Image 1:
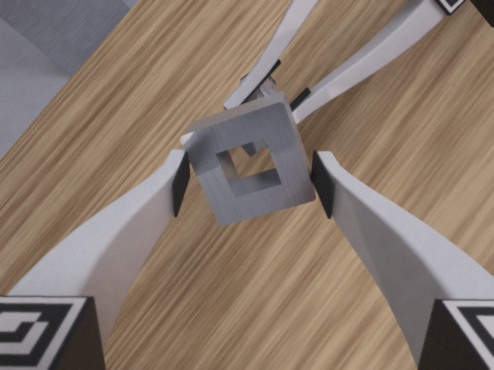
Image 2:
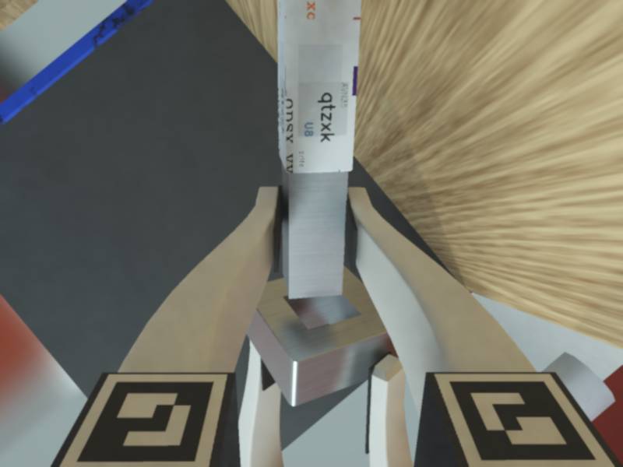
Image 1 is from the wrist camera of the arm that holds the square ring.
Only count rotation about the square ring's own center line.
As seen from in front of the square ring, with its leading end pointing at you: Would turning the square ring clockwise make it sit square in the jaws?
No
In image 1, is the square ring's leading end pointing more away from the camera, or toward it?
Away
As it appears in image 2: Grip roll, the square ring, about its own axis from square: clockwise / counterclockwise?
Clockwise
